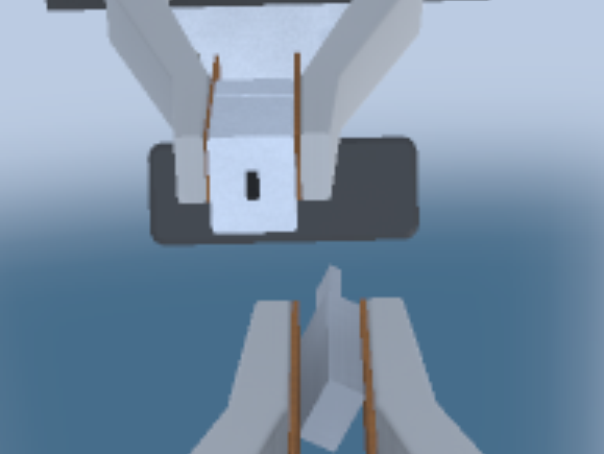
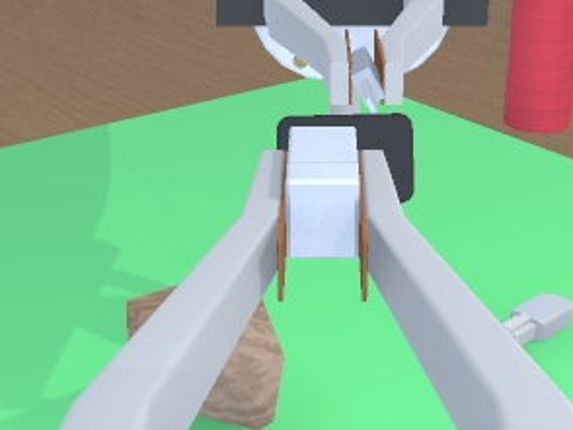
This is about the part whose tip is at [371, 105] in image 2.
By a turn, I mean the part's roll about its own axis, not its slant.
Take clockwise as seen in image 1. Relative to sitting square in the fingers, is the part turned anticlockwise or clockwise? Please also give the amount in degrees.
28° clockwise

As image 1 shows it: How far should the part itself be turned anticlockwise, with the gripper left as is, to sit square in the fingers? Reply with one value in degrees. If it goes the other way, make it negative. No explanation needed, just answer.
+28

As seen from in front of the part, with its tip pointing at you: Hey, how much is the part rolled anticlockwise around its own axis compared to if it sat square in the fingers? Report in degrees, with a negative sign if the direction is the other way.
+28

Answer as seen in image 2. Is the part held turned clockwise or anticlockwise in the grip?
anticlockwise
